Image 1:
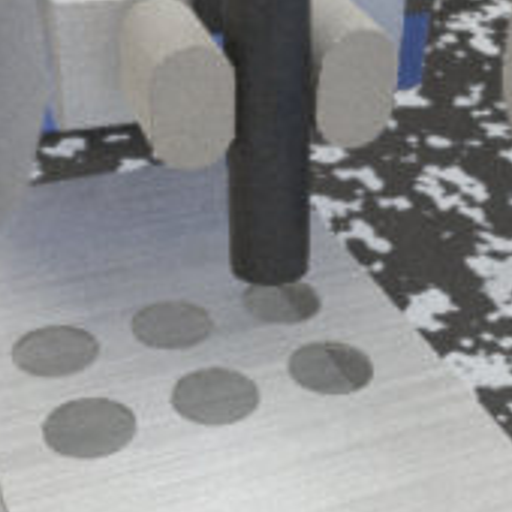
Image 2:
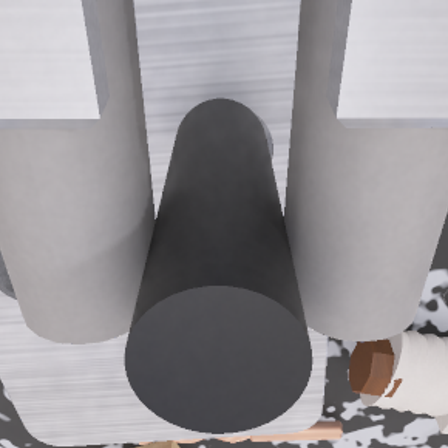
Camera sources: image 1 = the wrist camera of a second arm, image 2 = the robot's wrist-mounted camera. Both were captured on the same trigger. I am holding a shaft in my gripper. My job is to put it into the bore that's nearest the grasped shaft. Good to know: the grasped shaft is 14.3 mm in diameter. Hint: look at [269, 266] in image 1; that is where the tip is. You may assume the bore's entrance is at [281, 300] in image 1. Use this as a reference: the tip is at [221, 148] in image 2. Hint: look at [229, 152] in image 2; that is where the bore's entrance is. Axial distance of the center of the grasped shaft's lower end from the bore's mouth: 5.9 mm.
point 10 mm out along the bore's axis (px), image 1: [283, 254]
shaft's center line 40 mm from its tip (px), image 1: [267, 48]
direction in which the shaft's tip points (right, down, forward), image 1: [-0.01, 0.85, 0.53]
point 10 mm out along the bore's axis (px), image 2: [230, 178]
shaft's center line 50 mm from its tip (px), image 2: [219, 334]
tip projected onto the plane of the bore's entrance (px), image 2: [220, 134]
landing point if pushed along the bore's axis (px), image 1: [268, 293]

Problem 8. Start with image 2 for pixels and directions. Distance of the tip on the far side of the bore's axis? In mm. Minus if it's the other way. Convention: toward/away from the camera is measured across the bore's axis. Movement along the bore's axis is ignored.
-3

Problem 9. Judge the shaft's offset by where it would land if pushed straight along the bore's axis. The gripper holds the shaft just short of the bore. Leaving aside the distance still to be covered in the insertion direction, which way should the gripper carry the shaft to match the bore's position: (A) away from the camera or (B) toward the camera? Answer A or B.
A

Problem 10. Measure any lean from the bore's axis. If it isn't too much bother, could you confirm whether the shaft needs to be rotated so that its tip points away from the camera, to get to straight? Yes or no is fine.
No

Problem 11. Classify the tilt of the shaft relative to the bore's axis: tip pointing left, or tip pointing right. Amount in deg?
right, 0.4°

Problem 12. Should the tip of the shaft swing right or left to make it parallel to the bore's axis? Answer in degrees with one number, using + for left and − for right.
0.4

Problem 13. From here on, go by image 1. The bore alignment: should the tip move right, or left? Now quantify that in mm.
right, 2 mm
